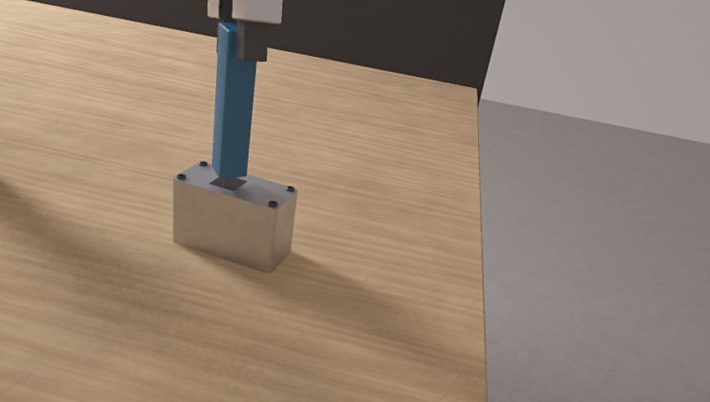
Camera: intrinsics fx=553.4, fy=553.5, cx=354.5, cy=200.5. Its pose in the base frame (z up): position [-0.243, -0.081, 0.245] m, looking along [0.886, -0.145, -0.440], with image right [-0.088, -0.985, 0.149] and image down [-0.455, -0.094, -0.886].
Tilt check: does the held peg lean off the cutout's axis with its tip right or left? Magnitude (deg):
left, 1°

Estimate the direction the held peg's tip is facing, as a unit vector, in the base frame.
[0.06, 0.02, -1.00]

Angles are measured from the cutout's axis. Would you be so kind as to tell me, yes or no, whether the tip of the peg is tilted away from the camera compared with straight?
Yes

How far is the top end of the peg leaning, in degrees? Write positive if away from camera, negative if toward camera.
-4°

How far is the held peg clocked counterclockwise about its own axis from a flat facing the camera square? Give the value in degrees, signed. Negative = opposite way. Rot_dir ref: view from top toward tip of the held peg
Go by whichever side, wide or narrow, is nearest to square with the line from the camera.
21

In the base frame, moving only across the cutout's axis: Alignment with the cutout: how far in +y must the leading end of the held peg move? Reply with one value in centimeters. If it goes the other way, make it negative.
0.00

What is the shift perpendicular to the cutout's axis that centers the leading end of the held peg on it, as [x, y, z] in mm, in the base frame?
[0.0, 0.0, 0.0]

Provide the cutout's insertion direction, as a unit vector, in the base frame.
[0.00, 0.00, -1.00]

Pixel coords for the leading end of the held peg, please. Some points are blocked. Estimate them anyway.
(229, 171)

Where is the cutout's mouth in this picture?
(228, 182)

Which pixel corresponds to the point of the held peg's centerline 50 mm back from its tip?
(233, 110)

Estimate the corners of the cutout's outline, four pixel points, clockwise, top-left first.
(208, 183), (223, 173), (248, 181), (234, 191)

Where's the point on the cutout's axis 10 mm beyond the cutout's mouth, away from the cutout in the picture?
(229, 170)

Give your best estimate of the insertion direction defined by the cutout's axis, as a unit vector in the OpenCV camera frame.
[-0.15, 0.89, 0.44]

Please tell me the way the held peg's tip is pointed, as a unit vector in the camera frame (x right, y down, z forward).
[-0.17, 0.85, 0.49]

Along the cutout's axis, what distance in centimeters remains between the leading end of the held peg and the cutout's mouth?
0.92 cm

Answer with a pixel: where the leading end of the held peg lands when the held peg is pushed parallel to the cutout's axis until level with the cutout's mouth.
(228, 182)

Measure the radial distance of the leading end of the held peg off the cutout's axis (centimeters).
0.00 cm

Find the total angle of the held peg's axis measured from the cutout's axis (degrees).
4°
